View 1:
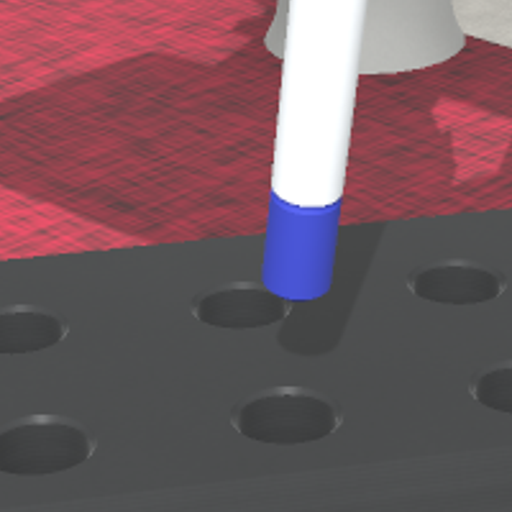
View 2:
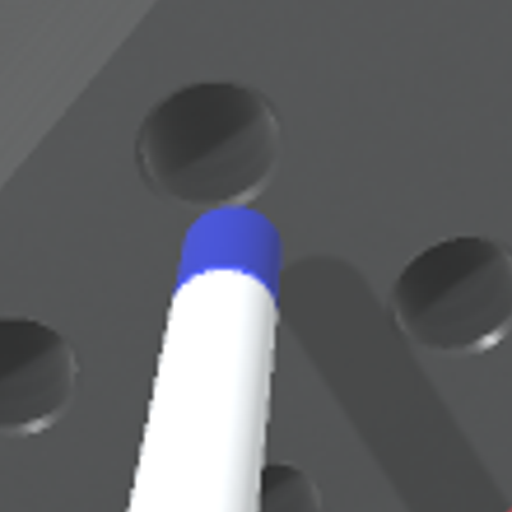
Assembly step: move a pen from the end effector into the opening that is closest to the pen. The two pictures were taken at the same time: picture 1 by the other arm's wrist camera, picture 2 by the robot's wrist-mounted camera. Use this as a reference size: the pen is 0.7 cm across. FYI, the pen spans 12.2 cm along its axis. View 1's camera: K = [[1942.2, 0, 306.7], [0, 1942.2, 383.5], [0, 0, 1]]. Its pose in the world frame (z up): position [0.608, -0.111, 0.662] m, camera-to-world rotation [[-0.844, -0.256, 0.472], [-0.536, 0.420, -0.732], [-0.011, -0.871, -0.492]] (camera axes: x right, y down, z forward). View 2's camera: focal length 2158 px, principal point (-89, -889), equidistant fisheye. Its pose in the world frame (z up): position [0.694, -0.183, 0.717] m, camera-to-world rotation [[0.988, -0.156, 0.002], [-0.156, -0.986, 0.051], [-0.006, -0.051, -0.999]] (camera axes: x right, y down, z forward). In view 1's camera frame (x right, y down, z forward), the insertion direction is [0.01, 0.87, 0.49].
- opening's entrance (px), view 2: (211, 146)
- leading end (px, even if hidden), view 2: (233, 244)
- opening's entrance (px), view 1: (286, 414)
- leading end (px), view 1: (295, 287)
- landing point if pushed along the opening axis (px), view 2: (208, 164)
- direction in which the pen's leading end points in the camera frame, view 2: [0.19, 0.10, 0.98]
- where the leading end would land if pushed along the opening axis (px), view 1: (297, 409)
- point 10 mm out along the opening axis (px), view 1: (285, 329)
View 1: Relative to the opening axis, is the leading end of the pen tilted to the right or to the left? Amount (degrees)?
left, 6°
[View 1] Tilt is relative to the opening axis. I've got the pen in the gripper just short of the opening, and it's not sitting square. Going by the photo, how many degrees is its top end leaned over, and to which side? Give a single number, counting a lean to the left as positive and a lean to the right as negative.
-6°
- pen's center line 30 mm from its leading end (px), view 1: (326, 23)
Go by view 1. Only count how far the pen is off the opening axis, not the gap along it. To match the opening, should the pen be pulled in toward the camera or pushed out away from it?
Pulled in
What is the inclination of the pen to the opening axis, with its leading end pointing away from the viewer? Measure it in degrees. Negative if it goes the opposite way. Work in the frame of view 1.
9
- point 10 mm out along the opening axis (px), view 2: (228, 201)
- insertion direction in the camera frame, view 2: [0.01, 0.05, 1.00]
